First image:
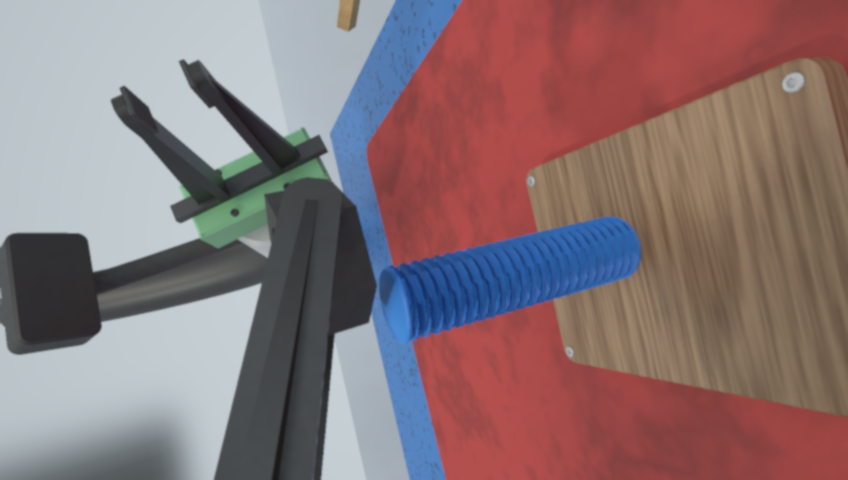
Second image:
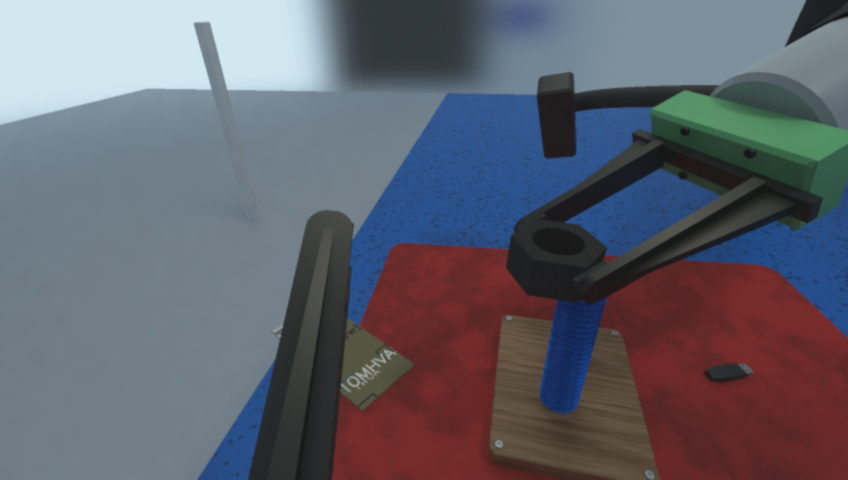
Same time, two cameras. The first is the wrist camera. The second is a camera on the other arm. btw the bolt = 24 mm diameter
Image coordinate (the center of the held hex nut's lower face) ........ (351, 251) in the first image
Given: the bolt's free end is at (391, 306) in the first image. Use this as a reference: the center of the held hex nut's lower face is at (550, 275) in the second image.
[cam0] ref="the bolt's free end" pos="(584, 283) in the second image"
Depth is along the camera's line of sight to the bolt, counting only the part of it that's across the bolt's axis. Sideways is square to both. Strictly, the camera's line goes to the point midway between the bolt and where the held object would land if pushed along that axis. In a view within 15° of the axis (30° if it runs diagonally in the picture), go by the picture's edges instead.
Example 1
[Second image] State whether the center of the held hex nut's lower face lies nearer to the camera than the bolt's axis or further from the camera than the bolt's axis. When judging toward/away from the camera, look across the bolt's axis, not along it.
Nearer

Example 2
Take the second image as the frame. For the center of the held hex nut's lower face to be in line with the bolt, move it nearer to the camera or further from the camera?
Further

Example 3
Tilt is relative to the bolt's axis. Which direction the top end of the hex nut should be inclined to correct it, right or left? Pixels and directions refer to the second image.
It should be inclined to the left.

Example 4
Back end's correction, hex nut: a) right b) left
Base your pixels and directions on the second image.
b

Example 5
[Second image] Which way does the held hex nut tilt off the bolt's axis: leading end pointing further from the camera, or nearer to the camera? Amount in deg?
1° further
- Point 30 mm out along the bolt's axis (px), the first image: (289, 333)
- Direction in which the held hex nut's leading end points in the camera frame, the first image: [0.90, -0.23, 0.38]
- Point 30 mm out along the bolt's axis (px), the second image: (596, 233)
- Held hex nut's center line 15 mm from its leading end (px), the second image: (556, 250)
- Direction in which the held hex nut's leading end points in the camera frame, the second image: [-0.02, 0.85, 0.53]
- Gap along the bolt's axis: 7.0 mm
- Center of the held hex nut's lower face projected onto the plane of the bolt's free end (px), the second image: (548, 286)
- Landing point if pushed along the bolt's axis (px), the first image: (372, 247)
